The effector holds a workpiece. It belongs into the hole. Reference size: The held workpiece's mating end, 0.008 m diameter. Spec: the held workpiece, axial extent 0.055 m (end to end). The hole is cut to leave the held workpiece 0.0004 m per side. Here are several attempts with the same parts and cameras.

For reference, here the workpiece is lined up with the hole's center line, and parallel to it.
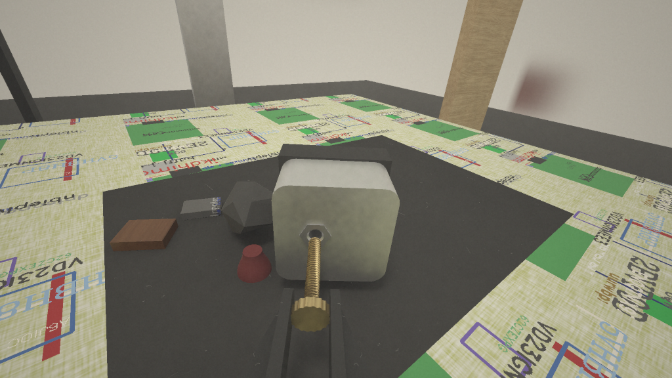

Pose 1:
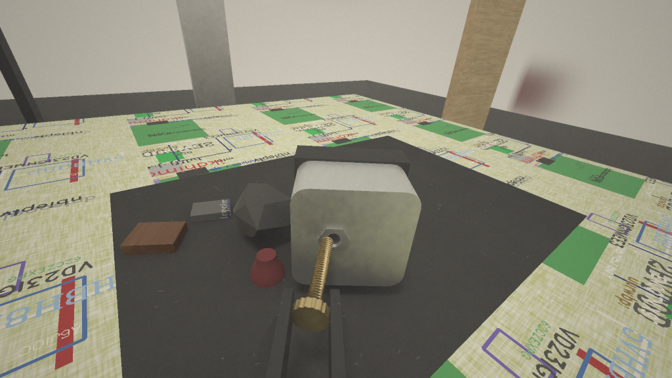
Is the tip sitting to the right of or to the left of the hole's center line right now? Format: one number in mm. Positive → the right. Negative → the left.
-4.0

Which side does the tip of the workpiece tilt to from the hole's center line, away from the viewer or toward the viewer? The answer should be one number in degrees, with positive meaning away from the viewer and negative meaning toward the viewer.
-1

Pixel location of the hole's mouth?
[333, 240]

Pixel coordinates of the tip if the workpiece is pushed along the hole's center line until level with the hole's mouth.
[327, 240]

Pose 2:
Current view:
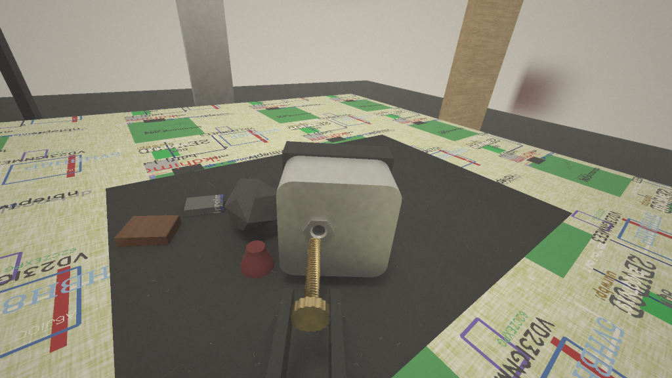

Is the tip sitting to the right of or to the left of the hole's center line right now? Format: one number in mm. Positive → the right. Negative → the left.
-2.0

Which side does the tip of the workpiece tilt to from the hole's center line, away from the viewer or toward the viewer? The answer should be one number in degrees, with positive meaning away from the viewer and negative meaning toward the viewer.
0

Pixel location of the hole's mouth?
[318, 231]

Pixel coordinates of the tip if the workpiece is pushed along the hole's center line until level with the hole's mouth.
[315, 232]
